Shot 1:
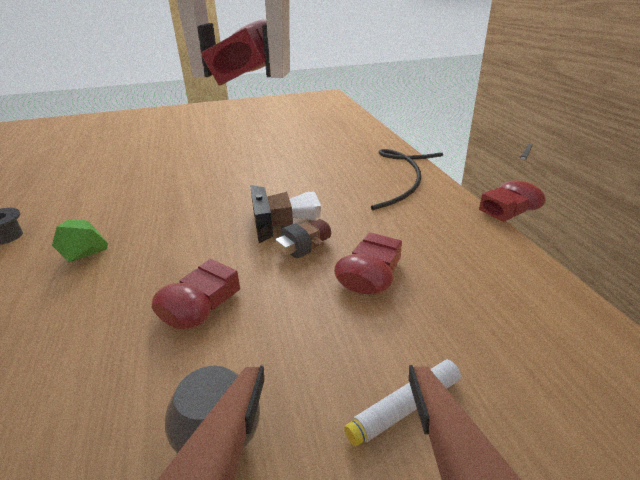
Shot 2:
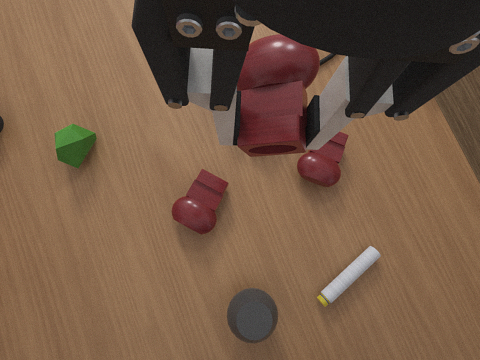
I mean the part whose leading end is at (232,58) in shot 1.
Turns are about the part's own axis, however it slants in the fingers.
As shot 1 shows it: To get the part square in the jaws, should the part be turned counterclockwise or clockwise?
Clockwise
